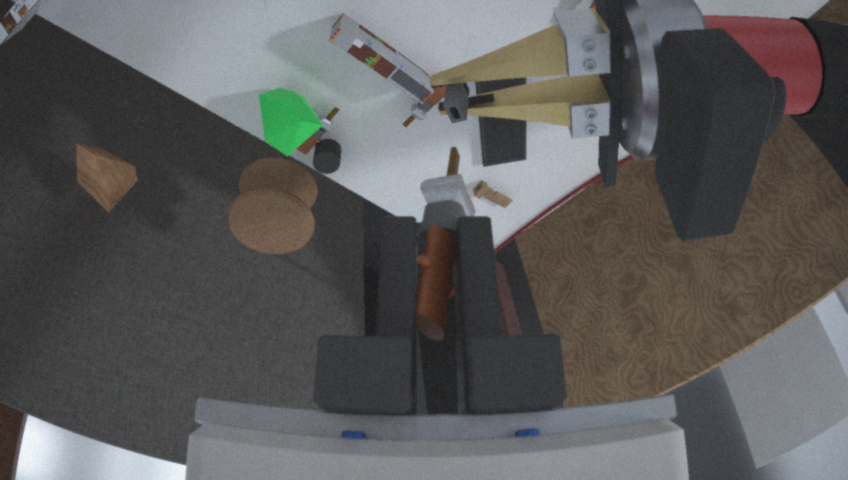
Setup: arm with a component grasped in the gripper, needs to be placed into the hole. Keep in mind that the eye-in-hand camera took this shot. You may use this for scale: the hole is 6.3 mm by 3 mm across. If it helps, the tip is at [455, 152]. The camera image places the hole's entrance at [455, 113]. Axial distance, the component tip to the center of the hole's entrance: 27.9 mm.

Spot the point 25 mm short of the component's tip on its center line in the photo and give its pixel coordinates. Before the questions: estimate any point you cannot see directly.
[447, 208]
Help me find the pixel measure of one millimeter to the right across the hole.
2.6
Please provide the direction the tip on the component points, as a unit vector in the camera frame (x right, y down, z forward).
[0.15, -0.80, 0.58]
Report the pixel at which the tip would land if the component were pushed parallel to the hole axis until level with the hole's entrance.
[461, 104]
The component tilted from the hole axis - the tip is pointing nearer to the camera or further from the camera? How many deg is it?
Further, 1°
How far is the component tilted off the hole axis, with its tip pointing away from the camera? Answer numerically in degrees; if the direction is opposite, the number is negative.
+1
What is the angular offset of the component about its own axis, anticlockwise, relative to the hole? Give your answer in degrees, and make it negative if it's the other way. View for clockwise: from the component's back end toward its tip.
-3
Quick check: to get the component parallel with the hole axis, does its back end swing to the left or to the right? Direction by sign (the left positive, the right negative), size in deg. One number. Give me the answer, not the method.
-1
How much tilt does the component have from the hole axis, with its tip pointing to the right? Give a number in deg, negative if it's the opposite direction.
+1
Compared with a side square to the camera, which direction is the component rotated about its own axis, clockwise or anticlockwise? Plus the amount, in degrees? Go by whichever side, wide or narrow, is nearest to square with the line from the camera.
Anticlockwise, 24°
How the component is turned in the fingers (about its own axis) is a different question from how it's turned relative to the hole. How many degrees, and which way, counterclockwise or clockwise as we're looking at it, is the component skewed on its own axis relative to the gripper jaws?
21 degrees counterclockwise
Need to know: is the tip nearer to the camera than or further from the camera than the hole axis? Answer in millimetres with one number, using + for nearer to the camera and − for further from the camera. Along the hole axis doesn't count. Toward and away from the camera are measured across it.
+5
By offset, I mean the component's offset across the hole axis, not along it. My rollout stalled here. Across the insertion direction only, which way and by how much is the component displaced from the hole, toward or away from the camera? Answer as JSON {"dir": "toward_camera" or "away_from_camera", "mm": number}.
{"dir": "toward_camera", "mm": 5}
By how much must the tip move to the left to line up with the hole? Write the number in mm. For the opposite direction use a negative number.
+2
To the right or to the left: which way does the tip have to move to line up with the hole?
Left
